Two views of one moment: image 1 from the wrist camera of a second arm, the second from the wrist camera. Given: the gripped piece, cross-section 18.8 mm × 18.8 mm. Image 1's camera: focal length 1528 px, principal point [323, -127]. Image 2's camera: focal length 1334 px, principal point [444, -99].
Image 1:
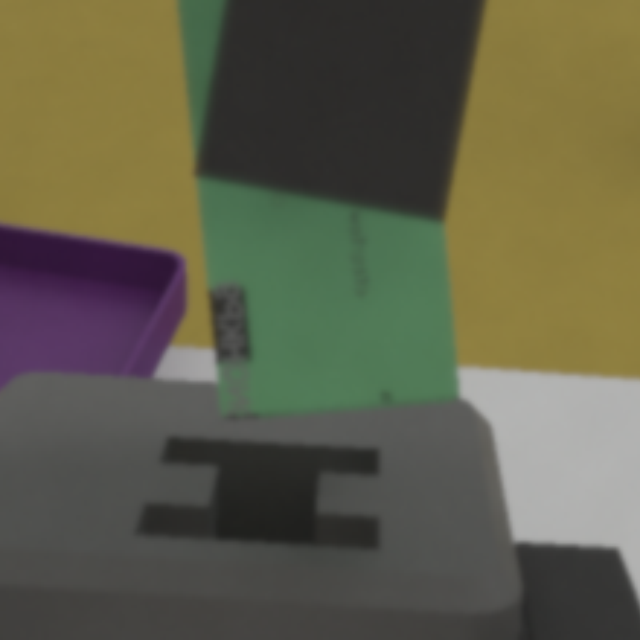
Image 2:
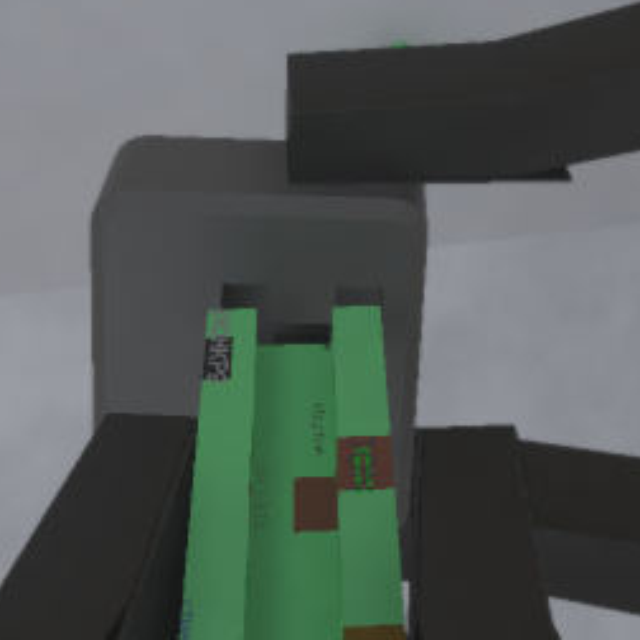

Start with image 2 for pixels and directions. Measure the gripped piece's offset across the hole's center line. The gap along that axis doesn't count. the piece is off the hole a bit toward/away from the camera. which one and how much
toward, 6.0 mm
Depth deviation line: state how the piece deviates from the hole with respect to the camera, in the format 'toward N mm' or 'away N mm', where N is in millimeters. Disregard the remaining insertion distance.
toward 6.0 mm
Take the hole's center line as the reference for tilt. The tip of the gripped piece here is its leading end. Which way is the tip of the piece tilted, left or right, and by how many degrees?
Left, 4 degrees
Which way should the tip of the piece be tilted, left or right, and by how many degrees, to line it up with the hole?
Right, 4 degrees
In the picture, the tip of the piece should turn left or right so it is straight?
right
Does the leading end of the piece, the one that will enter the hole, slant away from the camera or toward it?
toward
